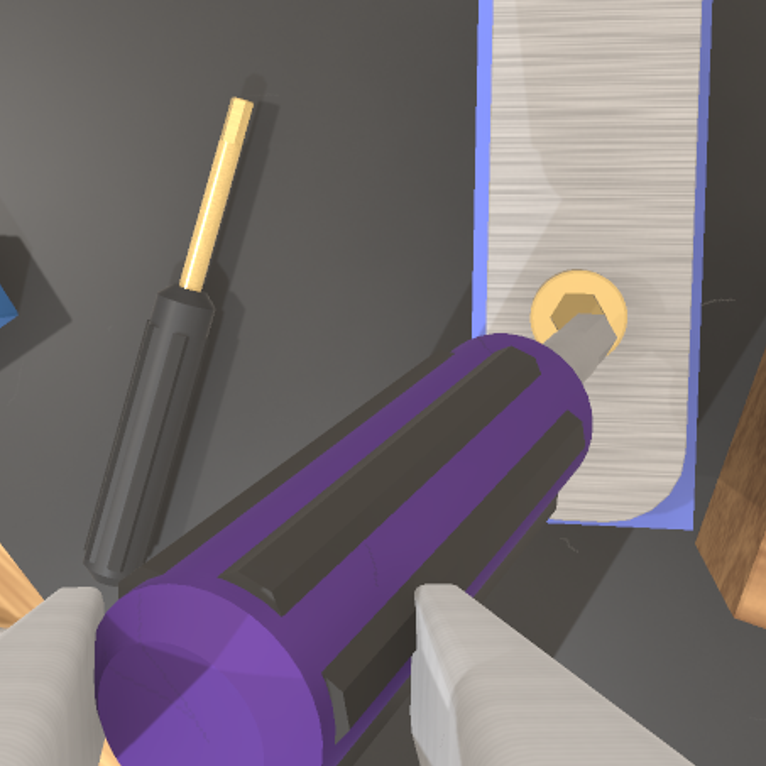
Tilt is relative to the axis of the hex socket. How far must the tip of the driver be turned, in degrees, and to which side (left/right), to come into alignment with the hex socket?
18 degrees, left
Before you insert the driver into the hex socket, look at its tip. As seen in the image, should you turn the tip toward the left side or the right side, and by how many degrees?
The left side, 18 degrees
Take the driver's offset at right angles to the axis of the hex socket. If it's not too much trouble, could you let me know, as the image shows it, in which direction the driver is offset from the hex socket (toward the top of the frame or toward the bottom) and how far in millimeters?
Toward the bottom of the frame, 1.9 mm
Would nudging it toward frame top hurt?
No
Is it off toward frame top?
No
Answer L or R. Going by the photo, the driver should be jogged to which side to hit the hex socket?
L
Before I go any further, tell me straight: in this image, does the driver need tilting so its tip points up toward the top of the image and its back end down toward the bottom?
No
